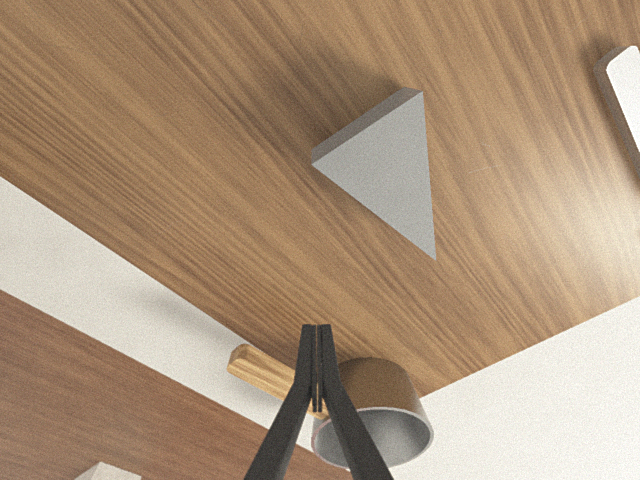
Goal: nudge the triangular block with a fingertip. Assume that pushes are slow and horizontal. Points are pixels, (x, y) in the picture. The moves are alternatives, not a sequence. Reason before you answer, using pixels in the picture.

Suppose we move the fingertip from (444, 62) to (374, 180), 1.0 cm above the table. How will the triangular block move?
Center of mass: (385, 171)
Looking along the push, its line passes 0.1 cm right of the center of mass.
The fingertip meets that side 49° from head-on, so it slides along it, and the force ends up right of the center of mass.
That turns it counterclockwise.
Answer: It slides, and turns counterclockwise by about 30° (seen from above).

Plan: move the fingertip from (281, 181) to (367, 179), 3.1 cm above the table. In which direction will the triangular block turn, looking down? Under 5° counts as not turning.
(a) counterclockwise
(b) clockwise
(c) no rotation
Center of mass: (385, 171)
Looking along the push, its line passes 0.1 cm right of the center of mass.
The fingertip meets that side 51° from head-on, so it slides along it, and the force ends up left of the center of mass.
That turns it clockwise.
Answer: b
